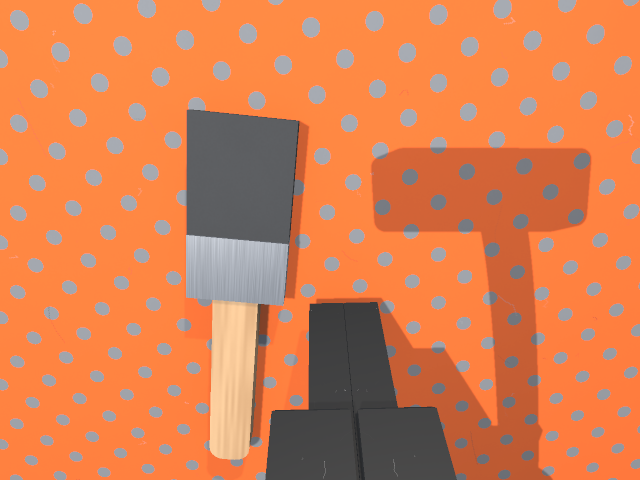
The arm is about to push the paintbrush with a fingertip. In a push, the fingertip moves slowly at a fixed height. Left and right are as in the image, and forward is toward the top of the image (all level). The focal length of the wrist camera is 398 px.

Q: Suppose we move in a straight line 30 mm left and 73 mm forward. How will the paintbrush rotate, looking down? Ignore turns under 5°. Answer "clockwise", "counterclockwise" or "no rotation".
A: counterclockwise
